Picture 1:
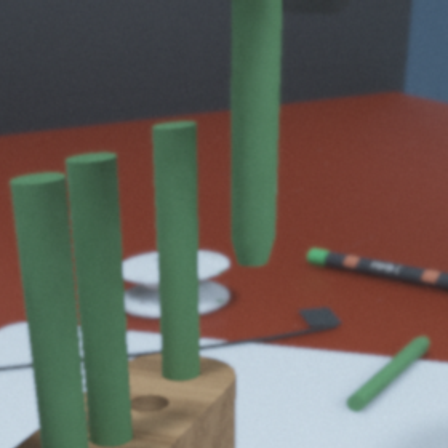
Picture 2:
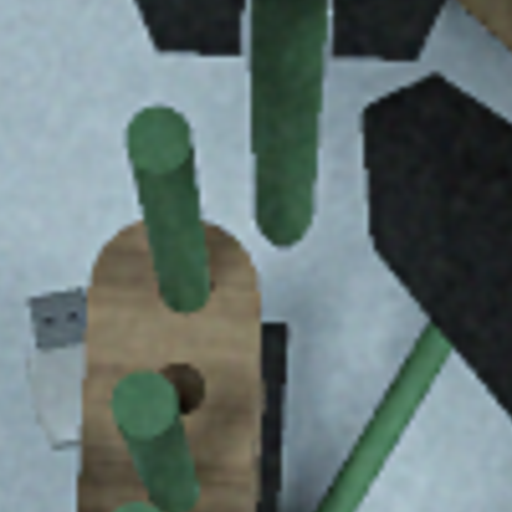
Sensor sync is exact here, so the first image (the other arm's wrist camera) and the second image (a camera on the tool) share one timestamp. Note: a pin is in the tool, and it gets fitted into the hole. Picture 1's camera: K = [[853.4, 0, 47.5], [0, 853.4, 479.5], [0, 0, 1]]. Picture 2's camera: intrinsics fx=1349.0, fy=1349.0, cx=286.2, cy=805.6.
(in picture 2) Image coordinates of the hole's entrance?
(179, 388)
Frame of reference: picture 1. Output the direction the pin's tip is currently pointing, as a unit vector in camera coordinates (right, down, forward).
[0.10, 0.87, 0.48]
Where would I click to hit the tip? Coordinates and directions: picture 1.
(252, 262)
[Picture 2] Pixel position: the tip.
(283, 228)
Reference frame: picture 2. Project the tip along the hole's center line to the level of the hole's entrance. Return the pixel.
(282, 291)
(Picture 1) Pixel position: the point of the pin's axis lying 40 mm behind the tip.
(256, 8)
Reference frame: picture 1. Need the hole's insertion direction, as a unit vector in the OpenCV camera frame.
[0.10, 0.87, 0.48]
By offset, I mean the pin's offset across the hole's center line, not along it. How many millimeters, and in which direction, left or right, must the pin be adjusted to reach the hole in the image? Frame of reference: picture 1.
19.1 mm, left
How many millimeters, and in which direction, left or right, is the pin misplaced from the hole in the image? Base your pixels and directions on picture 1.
19.1 mm, right
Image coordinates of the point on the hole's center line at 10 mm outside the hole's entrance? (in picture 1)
(146, 353)
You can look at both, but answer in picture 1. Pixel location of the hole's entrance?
(148, 403)
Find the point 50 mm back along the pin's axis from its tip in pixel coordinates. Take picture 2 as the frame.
(288, 12)
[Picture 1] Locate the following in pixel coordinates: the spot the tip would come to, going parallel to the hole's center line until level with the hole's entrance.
(250, 382)
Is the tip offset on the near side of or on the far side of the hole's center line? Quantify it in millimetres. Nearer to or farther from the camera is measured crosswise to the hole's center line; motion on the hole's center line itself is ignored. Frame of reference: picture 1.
Far side, 8.3 mm
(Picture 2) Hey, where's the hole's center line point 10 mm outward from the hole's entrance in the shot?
(174, 368)
